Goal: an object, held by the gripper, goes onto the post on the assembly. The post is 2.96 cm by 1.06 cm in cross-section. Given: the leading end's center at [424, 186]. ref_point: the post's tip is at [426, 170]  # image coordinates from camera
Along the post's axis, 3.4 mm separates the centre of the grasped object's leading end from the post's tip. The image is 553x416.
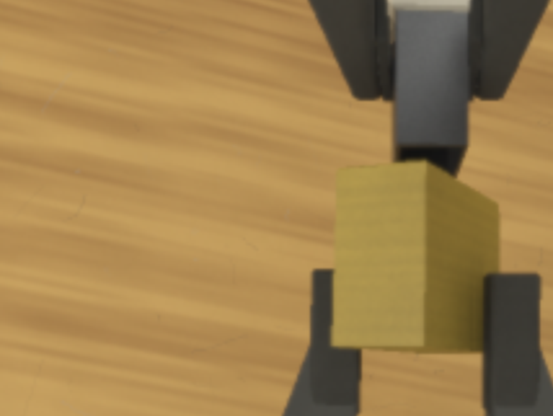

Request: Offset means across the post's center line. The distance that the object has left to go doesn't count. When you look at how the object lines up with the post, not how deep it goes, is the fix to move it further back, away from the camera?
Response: Yes
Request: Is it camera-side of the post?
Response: Yes.
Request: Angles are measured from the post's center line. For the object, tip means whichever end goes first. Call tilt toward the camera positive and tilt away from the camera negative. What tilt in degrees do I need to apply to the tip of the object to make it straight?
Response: -2°
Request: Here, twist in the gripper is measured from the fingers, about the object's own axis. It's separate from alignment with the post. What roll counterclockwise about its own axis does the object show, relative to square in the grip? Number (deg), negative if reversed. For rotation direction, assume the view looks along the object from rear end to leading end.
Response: 26
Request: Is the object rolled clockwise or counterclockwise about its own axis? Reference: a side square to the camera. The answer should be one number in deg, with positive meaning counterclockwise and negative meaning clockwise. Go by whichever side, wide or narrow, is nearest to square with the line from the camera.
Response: 23
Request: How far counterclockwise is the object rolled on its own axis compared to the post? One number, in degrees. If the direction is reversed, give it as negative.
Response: 26
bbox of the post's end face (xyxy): [391, 143, 469, 192]
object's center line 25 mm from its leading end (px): [423, 346]
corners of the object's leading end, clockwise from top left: [336, 167], [425, 159], [499, 202], [424, 207]
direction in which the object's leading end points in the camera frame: [0.01, -0.99, 0.15]
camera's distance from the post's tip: 15.1 cm
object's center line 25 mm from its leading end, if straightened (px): [424, 346]
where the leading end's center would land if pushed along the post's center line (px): [424, 165]
